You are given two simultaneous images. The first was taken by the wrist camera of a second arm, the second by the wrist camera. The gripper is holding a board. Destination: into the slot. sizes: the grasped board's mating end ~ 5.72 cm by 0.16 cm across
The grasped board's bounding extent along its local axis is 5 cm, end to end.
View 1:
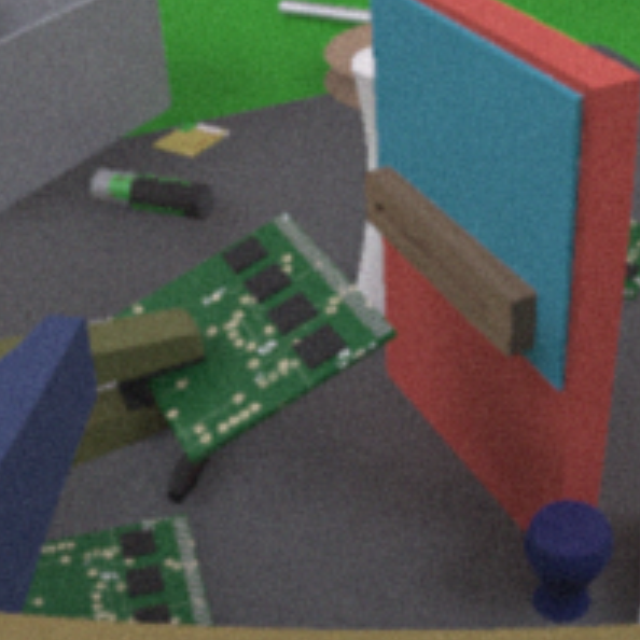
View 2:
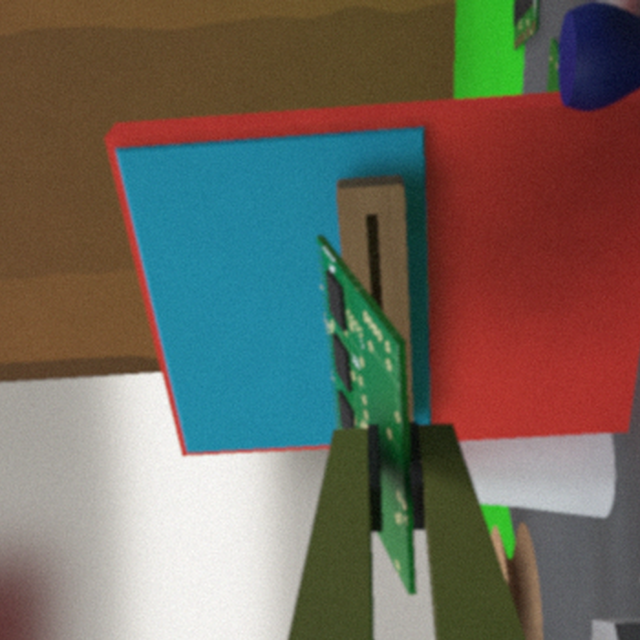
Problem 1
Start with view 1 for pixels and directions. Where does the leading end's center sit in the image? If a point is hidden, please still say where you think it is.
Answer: (337, 268)
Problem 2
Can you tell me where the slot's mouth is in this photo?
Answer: (431, 257)
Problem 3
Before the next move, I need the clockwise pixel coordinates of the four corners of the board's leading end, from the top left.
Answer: (286, 213), (394, 328), (396, 333), (289, 218)
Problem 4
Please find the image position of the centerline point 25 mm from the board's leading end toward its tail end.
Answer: (243, 326)
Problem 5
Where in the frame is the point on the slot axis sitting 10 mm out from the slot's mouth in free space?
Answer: (395, 268)
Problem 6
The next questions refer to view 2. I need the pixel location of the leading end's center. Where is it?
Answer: (331, 356)
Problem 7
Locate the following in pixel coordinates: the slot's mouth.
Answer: (378, 324)
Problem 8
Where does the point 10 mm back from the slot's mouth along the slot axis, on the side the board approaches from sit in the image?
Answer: (379, 343)
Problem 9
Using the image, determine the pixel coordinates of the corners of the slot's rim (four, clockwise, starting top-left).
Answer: (365, 214), (377, 213), (389, 417), (378, 418)
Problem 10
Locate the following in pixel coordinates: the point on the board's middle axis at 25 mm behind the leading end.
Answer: (365, 412)
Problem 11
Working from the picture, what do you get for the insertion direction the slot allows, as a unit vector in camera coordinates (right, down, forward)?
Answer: [0.00, -0.60, 0.80]
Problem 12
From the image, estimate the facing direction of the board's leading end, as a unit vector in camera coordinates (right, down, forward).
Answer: [-0.30, -0.55, 0.78]
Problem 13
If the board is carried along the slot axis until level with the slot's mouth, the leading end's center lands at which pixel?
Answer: (334, 298)
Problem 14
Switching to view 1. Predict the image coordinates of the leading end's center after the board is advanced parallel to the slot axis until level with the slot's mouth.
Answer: (447, 234)
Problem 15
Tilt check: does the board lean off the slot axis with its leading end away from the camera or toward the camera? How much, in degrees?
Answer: 10° toward
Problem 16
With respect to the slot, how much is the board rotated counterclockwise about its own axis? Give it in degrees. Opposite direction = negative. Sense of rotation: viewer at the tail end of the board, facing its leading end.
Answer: 0
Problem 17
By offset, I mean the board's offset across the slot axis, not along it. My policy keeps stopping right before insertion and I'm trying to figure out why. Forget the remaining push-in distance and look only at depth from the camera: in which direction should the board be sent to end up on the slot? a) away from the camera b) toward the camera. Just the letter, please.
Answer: a
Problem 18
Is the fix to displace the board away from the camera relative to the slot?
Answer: Yes
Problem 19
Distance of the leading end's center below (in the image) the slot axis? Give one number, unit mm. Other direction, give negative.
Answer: -4.0
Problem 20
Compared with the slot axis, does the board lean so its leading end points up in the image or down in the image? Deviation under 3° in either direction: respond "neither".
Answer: Up
